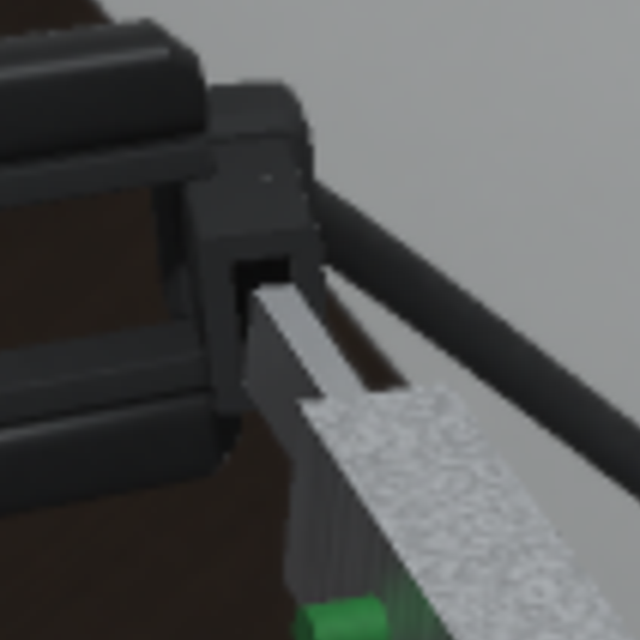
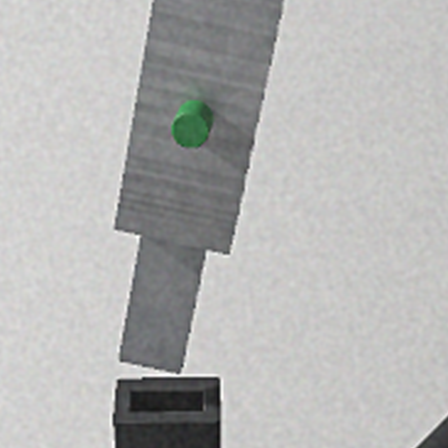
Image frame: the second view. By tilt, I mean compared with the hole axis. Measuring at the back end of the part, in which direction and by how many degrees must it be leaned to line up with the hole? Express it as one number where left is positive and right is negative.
+13°
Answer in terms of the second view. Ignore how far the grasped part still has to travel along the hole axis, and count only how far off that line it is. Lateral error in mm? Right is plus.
-1 mm
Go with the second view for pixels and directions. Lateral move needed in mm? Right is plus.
1 mm
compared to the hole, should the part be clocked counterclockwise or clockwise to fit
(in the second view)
counterclockwise
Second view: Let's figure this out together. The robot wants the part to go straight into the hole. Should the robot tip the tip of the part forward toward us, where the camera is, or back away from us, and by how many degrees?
Back away from us, 12 degrees.
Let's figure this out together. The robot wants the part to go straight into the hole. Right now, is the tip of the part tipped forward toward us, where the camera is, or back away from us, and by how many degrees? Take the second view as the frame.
Forward toward us, 12 degrees.
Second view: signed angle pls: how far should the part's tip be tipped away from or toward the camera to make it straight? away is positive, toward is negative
+12°
